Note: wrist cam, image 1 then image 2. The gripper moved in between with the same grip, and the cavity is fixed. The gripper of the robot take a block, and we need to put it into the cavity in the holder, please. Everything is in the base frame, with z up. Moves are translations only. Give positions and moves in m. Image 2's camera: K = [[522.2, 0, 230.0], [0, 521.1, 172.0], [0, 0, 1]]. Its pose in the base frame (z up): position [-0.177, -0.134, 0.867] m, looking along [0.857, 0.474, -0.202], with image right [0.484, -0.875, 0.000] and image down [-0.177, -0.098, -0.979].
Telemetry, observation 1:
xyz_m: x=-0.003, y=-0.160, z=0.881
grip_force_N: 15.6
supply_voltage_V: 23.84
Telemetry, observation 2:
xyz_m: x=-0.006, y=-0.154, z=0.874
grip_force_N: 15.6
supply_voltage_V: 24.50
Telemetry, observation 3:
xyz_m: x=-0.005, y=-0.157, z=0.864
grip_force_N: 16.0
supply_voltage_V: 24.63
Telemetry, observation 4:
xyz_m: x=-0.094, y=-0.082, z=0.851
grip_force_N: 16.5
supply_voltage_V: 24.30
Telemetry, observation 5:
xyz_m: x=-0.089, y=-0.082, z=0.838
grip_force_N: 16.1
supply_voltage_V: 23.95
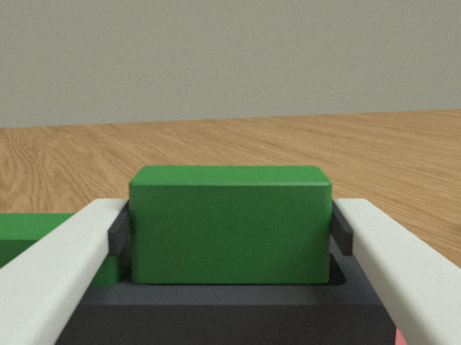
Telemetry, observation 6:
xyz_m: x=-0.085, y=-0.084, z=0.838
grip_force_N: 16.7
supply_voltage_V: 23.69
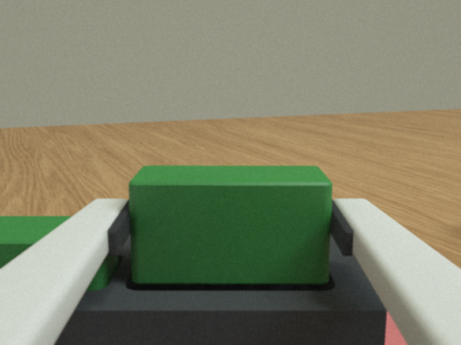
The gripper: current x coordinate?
-0.085

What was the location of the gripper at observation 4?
x=-0.094, y=-0.082, z=0.851
